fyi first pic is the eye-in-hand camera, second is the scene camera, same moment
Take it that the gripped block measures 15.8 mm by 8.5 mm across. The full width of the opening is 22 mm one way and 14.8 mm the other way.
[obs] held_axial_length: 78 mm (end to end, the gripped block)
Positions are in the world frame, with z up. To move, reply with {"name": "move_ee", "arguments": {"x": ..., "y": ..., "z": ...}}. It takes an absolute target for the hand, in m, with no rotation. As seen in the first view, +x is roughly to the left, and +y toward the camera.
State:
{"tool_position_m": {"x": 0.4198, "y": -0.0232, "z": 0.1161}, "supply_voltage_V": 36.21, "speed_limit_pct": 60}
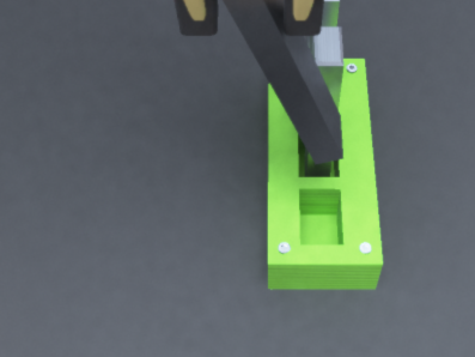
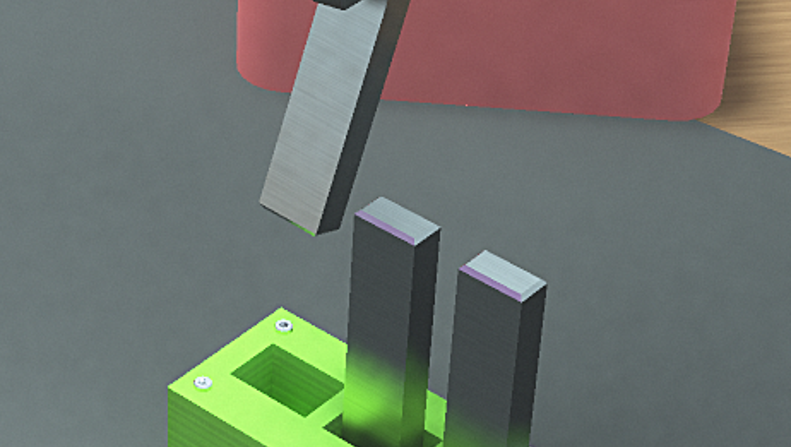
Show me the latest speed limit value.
60%
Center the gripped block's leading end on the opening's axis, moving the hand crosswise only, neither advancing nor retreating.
{"name": "move_ee", "arguments": {"x": 0.4198, "y": -0.0224, "z": 0.1161}}
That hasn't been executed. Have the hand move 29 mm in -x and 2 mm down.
{"name": "move_ee", "arguments": {"x": 0.3908, "y": -0.0232, "z": 0.1141}}
